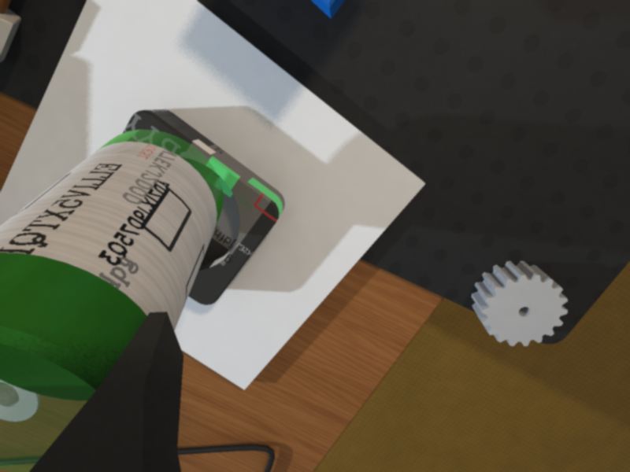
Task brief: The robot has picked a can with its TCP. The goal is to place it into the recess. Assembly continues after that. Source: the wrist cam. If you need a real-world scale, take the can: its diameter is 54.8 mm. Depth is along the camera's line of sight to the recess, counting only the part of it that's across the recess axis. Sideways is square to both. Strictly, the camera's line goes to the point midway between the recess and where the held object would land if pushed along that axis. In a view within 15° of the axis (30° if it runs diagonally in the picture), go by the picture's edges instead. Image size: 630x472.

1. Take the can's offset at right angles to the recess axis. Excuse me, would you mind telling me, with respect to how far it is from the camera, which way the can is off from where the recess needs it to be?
Too near the camera

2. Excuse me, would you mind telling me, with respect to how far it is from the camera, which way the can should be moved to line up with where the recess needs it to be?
Farther from the camera

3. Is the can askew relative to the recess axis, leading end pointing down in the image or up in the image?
Up

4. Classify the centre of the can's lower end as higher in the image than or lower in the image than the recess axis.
Higher

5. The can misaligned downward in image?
No
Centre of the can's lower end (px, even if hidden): (161, 189)
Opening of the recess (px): (181, 217)
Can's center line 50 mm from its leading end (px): (111, 258)
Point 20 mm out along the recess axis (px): (163, 229)
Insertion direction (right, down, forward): [0.07, -0.33, 0.94]
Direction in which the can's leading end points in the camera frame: [0.00, -0.56, 0.83]
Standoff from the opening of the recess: 20.0 mm
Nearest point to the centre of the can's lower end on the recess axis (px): (163, 229)
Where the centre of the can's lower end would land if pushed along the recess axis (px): (179, 180)
